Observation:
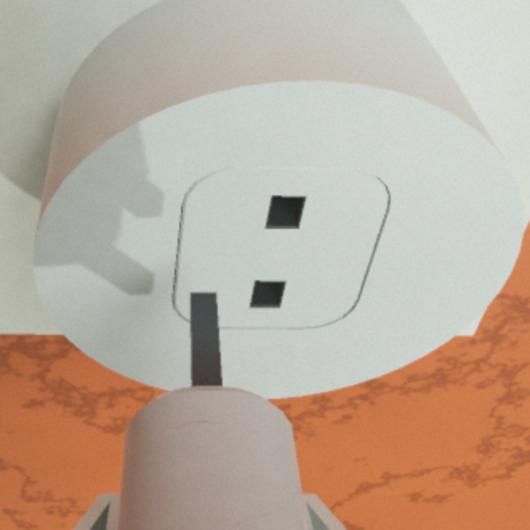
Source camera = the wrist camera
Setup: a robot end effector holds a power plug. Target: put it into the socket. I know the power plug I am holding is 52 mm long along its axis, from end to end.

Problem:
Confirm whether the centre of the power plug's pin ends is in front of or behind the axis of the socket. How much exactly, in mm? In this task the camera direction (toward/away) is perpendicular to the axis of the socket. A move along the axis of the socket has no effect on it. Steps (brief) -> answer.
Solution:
Tip at [201, 355], socket at [276, 255]
Gap along the axis ≈ 13.3 mm
Pushed straight in, it lands at [196, 278]
Its miss has a component of 13.4 px away from the viewer
Scale that way ≈ 3.6 px/mm
Offset = 13.4 / 3.6 = 3.7 mm
So: 3.7 mm behind
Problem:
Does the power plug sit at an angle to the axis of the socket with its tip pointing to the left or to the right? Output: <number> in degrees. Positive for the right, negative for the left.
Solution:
+1
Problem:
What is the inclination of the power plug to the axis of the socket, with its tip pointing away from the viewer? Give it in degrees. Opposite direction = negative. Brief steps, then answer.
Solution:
If it were straight, the power plug would be seen about 61° from end-on
It's seen about 53° from end-on
Its rear end leans 61 - 53 = 8° toward the viewer, so its tip points away from the viewer
So: +8
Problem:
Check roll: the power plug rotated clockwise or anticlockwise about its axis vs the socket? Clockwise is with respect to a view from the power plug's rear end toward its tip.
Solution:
Anticlockwise
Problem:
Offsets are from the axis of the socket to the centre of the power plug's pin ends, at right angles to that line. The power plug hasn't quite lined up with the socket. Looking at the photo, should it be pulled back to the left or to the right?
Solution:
It should be pulled back to the right.
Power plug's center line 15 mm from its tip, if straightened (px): [209, 465]
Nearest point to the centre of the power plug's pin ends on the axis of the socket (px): [290, 331]
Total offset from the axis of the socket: 14.8 mm
